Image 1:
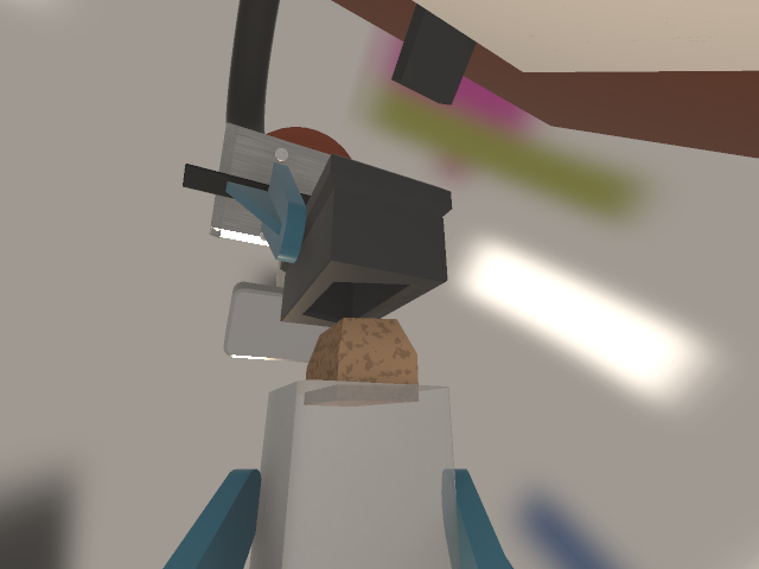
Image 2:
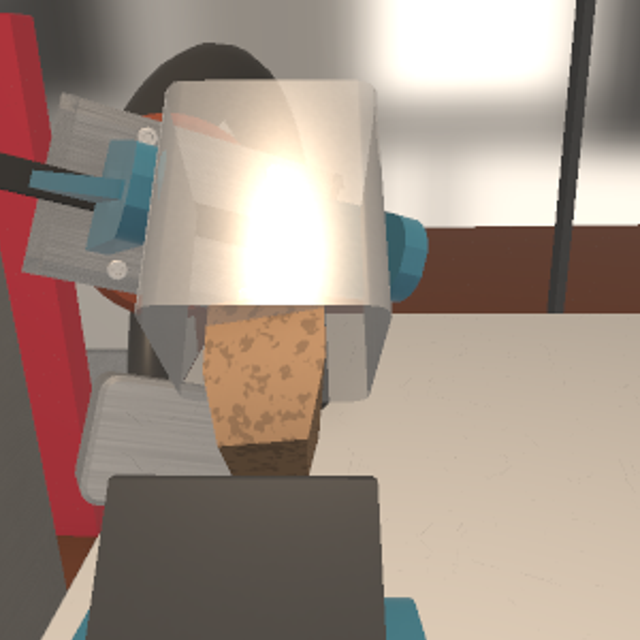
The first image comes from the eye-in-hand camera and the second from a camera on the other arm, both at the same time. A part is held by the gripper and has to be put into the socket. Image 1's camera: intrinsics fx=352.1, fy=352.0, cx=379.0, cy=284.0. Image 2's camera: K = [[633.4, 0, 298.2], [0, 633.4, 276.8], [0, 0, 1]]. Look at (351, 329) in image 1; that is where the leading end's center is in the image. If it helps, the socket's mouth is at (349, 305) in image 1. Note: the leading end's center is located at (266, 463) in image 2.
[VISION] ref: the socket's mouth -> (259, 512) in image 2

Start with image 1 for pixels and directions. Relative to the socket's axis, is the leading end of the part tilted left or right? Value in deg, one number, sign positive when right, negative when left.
0.0
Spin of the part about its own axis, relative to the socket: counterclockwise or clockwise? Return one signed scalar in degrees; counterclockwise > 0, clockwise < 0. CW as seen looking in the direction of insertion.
0.0
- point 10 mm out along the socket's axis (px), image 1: (348, 344)
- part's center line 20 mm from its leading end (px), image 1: (349, 416)
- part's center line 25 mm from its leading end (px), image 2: (271, 296)
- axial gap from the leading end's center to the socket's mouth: 6 mm
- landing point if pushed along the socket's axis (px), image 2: (265, 512)
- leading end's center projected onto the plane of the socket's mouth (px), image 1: (352, 305)
